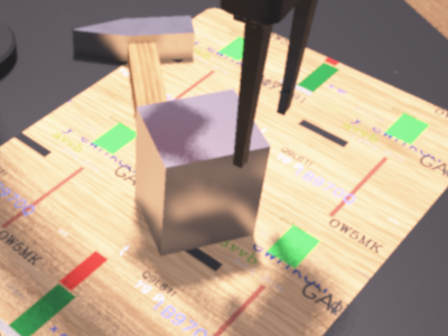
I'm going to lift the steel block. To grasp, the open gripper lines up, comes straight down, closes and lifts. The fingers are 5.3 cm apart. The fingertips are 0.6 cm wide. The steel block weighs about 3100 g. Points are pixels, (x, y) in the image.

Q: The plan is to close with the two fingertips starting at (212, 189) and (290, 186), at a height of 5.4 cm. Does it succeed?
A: No.
